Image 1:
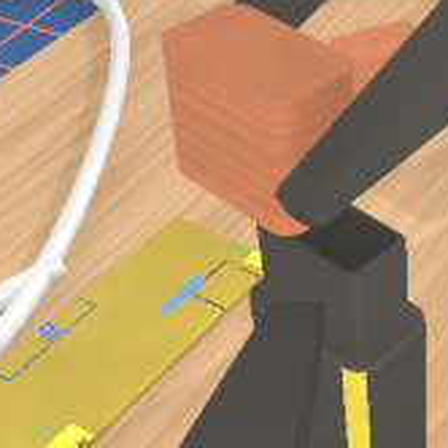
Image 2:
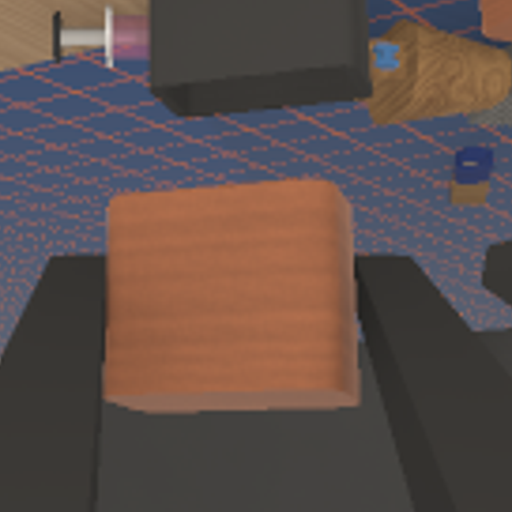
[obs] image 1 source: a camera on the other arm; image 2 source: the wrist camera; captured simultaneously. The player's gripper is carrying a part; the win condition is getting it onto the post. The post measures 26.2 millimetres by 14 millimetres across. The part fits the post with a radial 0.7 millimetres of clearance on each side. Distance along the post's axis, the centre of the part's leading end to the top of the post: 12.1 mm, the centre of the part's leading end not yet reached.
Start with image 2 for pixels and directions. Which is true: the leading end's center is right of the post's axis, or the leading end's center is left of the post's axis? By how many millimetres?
Left, 4.3 mm
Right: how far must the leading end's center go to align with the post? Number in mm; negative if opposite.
4.3
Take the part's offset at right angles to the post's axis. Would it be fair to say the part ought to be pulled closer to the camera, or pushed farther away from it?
pulled
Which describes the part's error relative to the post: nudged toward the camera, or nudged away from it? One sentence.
It's nudged away from the camera.
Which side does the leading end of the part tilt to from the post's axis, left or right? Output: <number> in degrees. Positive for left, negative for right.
-1
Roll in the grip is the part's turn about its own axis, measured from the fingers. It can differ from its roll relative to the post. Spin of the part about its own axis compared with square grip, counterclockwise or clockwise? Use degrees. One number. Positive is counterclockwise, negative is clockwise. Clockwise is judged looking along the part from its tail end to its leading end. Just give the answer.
19
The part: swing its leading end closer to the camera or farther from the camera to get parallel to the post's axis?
Closer
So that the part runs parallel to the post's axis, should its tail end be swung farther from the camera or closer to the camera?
Farther
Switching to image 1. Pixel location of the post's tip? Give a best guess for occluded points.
[329, 227]
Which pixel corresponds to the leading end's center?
[265, 180]
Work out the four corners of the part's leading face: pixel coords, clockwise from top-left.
[167, 166], [246, 125], [365, 194], [287, 243]
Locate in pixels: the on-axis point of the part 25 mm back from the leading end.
[255, 52]
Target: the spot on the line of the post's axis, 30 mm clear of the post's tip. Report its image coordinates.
[318, 86]
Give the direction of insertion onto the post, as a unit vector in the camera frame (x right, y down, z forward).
[0.01, 0.77, 0.64]
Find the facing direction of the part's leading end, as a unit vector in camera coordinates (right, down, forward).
[-0.03, 0.79, 0.61]
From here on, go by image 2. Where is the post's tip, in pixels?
[261, 93]
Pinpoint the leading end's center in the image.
[230, 204]
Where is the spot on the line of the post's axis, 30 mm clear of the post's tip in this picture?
[268, 332]
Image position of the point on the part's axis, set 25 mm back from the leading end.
[232, 397]
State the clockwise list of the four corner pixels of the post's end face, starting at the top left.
[144, 87], [355, 63], [375, 98], [179, 119]
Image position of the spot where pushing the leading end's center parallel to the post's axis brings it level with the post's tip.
[228, 116]
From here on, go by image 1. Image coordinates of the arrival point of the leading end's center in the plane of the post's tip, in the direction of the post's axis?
[271, 233]
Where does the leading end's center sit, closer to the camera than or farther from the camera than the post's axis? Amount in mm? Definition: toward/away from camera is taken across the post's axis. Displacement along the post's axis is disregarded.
Closer, 0.1 mm
